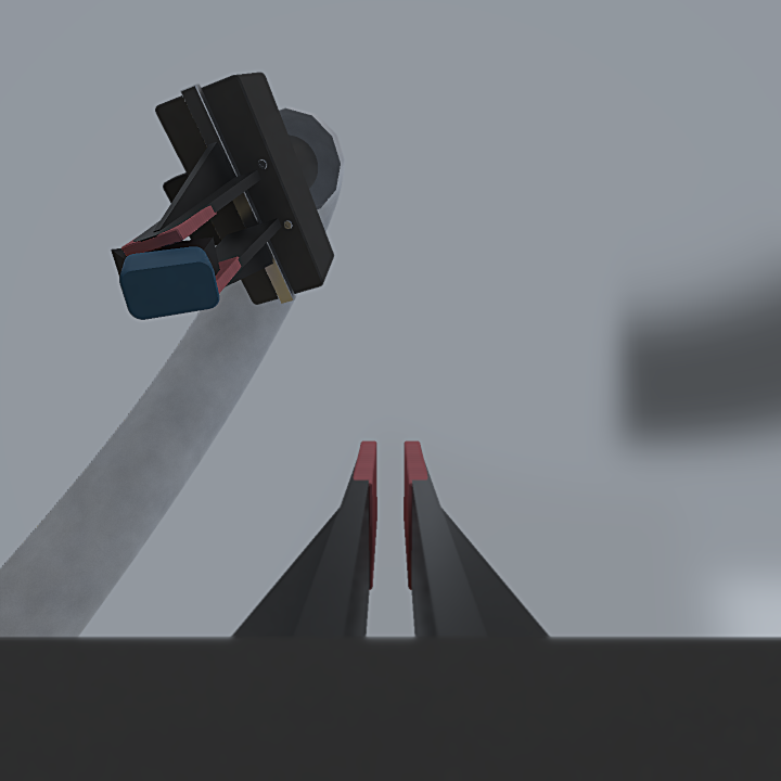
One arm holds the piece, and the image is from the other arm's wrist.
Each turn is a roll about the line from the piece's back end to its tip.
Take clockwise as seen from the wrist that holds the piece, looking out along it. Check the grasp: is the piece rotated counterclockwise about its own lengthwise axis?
Yes
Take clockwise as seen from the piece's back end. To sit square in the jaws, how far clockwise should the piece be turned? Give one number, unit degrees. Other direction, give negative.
15.7
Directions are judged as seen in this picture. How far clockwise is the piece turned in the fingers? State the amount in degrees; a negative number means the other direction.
15.7
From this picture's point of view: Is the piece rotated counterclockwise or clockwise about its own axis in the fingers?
Clockwise
